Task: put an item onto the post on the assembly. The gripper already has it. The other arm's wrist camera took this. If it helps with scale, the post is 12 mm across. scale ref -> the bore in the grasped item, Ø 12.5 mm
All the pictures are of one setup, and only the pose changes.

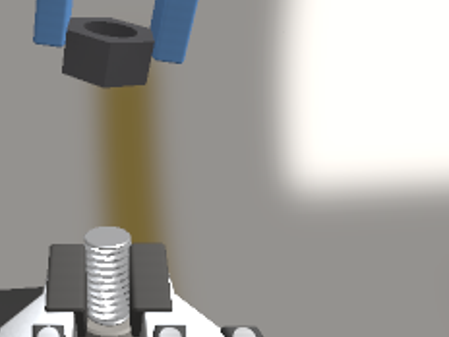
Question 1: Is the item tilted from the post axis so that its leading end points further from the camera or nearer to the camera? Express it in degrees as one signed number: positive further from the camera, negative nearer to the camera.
14
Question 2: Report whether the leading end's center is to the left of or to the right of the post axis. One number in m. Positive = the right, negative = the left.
0.000
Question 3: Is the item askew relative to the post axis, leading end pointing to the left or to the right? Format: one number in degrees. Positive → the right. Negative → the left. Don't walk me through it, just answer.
-9
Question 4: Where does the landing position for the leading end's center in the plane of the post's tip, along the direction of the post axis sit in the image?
[107, 228]

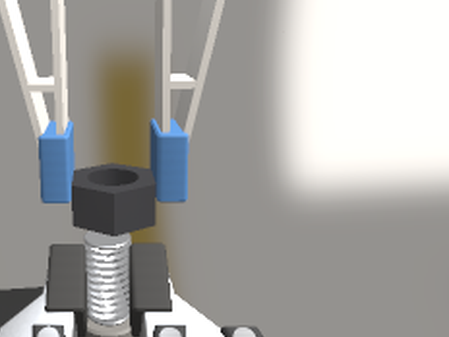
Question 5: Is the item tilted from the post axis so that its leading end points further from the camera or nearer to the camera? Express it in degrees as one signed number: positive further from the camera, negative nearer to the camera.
0
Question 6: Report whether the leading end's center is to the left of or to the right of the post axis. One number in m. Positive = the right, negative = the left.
0.002
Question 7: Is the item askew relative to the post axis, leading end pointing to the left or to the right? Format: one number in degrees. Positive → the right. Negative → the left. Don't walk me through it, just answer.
0
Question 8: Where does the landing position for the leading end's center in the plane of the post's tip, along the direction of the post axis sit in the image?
[113, 235]

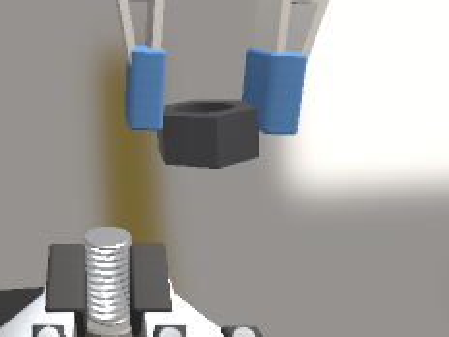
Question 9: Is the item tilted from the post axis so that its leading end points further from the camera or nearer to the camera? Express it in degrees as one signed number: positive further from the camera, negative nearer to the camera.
0
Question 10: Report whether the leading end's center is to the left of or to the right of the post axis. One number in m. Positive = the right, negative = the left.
0.022
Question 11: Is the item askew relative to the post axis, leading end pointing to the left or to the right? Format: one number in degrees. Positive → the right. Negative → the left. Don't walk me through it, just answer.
4
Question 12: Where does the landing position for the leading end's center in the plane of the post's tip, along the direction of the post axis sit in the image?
[203, 251]

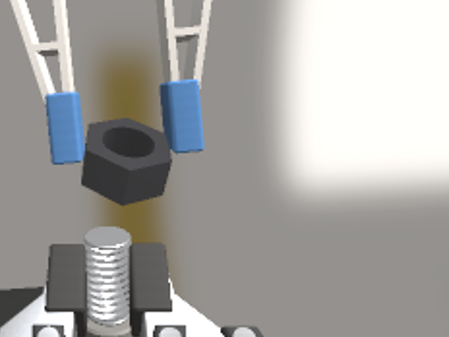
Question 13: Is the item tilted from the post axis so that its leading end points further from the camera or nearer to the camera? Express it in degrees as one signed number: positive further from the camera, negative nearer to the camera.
19
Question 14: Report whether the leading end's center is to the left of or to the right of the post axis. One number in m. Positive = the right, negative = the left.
0.004
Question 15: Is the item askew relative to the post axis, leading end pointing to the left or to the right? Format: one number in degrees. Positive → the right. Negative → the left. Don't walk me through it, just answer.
-10
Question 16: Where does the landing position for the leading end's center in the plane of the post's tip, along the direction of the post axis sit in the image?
[122, 232]

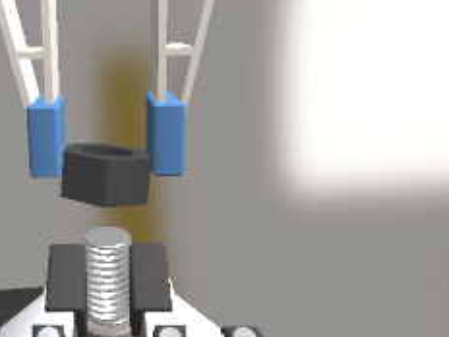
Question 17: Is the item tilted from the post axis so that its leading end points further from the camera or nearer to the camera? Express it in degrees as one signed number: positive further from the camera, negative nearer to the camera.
-6
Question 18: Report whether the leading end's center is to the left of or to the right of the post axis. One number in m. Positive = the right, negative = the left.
-0.001
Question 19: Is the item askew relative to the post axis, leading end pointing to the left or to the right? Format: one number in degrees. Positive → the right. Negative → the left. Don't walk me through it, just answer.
-6
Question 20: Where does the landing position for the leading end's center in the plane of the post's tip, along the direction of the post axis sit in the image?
[104, 243]

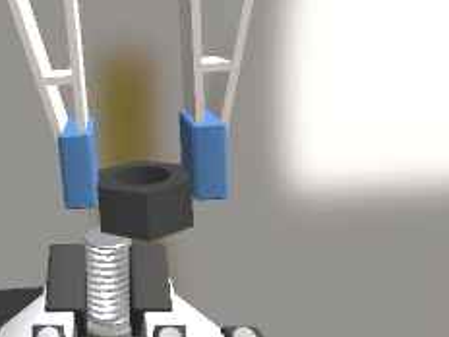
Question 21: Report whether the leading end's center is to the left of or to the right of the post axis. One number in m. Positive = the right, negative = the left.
0.009
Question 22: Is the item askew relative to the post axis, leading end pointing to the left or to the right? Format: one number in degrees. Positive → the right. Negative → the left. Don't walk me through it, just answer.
4
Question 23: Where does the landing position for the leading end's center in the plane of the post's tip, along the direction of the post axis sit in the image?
[145, 255]
